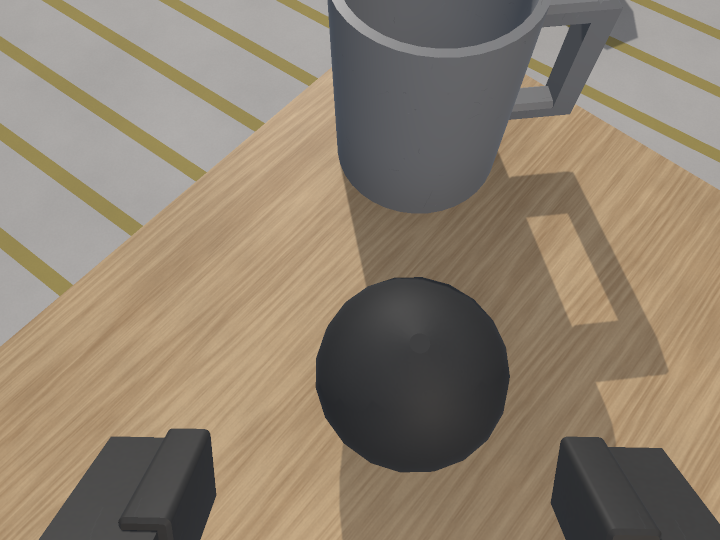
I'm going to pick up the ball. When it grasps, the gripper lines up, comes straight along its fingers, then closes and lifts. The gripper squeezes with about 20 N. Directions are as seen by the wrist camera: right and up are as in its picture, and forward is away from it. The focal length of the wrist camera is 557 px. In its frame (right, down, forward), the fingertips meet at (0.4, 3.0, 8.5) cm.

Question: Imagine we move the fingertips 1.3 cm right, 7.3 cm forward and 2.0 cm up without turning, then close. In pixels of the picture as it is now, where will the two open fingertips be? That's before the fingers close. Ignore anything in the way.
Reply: (326, 303) and (509, 306)

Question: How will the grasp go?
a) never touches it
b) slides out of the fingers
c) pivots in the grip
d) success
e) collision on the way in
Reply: b

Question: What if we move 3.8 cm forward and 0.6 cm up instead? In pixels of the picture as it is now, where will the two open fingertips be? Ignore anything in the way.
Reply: (258, 376) and (494, 380)

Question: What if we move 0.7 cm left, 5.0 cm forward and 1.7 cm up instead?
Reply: (241, 323) and (455, 327)

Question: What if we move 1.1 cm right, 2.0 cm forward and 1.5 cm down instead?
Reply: (302, 503) and (577, 509)

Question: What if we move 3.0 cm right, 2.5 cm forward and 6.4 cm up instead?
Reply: (398, 95) and (660, 99)

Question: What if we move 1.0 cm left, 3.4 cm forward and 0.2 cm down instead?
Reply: (211, 416) and (453, 421)
